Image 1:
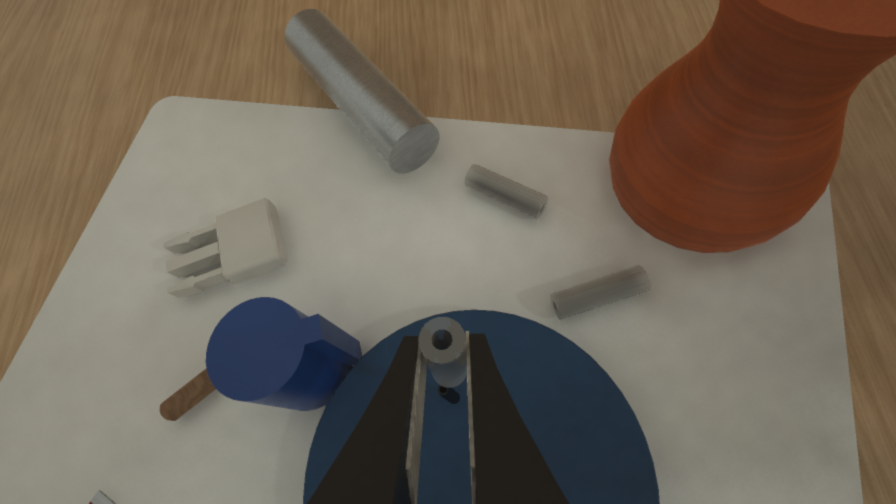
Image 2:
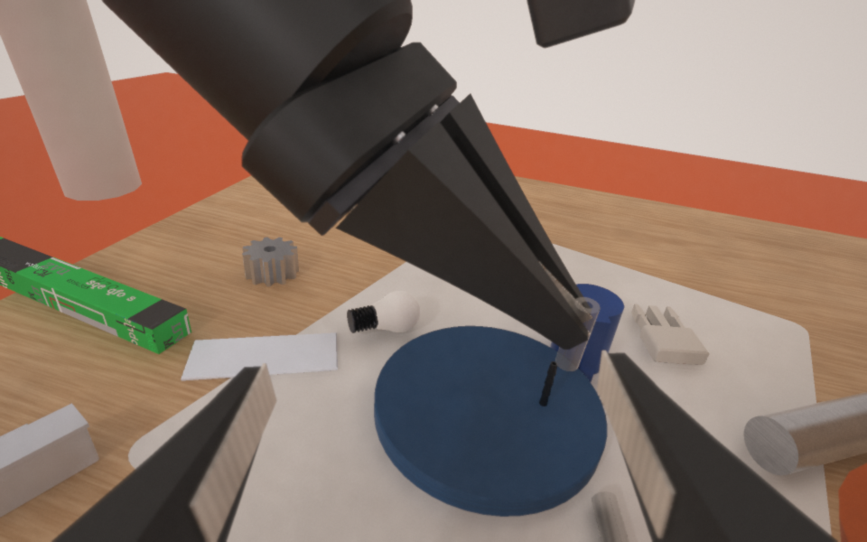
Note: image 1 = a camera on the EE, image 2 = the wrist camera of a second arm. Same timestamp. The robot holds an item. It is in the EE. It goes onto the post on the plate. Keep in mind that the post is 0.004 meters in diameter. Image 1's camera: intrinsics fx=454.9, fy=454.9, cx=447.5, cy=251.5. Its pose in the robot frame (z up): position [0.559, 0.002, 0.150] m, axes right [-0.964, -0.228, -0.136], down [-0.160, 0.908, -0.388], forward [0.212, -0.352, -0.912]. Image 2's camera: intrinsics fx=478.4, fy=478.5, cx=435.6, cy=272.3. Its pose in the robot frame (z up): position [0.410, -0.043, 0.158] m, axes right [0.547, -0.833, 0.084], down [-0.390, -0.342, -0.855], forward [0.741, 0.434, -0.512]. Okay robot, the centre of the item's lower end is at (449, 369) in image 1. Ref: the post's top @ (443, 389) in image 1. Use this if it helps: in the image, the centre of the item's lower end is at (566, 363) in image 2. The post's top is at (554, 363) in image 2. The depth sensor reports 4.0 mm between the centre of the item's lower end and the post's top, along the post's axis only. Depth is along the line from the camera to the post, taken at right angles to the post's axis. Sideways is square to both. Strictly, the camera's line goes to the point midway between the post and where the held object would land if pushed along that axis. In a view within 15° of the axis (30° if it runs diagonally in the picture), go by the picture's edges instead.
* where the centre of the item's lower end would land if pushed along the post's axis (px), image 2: (564, 370)
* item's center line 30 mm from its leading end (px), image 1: (442, 343)
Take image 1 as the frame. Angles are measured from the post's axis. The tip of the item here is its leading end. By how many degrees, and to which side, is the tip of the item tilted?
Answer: 5° to the left
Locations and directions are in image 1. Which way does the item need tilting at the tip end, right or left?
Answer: Right
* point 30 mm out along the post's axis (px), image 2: (569, 308)
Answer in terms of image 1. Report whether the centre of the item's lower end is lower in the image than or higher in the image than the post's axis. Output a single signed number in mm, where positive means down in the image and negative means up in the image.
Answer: -4.9
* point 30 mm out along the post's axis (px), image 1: (423, 374)
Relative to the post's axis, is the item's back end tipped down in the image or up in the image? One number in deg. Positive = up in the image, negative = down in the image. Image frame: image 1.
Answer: 2
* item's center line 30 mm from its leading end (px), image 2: (585, 311)
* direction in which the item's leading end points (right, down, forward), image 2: [-0.09, 0.80, 0.59]
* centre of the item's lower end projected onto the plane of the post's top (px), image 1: (451, 371)
